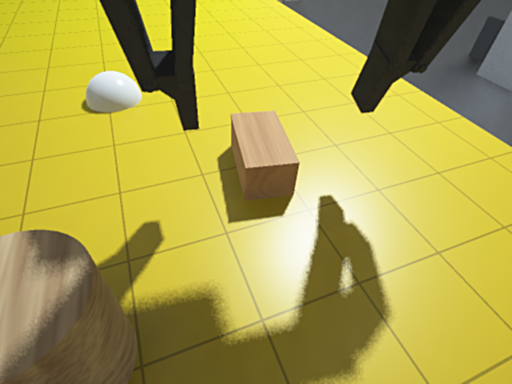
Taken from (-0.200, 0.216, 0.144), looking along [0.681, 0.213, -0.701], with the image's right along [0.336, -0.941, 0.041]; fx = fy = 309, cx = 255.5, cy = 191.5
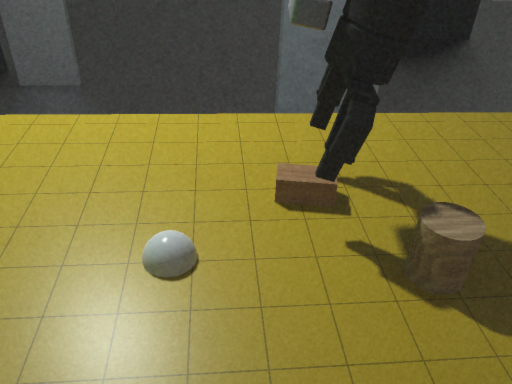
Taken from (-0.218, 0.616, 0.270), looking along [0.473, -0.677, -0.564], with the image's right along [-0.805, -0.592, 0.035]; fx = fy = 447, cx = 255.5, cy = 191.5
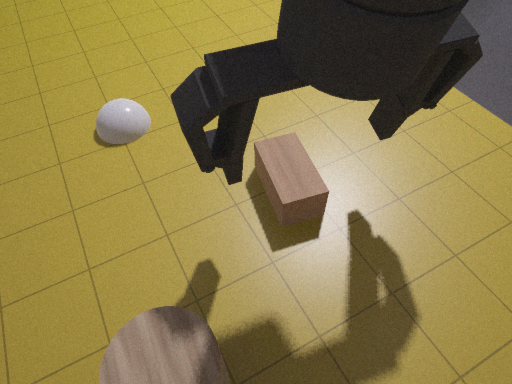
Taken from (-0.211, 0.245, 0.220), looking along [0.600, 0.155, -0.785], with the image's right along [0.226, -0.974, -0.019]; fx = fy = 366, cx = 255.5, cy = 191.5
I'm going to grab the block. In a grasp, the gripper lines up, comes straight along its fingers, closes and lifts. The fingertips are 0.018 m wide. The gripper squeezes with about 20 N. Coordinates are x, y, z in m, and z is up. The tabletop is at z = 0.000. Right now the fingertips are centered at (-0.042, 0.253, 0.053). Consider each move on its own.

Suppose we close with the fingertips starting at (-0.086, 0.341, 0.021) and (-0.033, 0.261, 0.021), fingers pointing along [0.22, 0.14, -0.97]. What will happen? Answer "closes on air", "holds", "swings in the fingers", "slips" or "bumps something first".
bumps something first

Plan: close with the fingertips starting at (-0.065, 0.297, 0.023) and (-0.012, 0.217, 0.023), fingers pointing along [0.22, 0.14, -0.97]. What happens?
It's held firmly, and lifts cleanly.

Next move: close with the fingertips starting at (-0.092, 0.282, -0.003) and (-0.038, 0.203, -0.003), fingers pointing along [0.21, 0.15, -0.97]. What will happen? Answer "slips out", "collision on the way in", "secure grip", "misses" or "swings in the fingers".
collision on the way in

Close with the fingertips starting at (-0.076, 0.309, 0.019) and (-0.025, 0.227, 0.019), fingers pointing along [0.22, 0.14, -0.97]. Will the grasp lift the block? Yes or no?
Yes

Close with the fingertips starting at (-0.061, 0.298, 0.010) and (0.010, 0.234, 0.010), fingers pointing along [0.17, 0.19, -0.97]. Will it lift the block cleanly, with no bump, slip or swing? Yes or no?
Yes

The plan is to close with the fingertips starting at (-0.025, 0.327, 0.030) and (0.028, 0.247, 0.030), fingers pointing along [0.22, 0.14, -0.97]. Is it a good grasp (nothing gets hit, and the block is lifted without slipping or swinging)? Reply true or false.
false

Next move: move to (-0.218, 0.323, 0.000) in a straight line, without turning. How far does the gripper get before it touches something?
About 0.098 m

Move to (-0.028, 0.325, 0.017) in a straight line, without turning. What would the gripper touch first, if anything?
The block

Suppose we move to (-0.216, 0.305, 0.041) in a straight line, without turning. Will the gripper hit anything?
Yes.

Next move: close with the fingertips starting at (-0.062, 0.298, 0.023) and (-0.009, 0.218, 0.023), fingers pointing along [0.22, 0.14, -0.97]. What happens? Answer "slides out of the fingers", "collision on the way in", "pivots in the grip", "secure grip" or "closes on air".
secure grip

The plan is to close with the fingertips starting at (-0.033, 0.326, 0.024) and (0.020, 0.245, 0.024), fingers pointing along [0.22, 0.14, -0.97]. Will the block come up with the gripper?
Yes.

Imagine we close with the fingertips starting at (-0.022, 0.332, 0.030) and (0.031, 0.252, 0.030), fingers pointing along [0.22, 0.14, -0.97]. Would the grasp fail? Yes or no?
Yes
